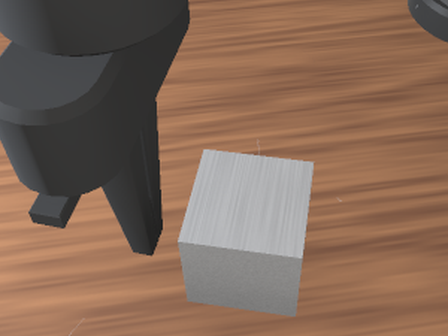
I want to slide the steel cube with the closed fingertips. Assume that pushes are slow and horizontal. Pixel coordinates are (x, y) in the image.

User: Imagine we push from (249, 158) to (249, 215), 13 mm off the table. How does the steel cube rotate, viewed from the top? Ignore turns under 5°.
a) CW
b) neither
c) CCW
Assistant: b
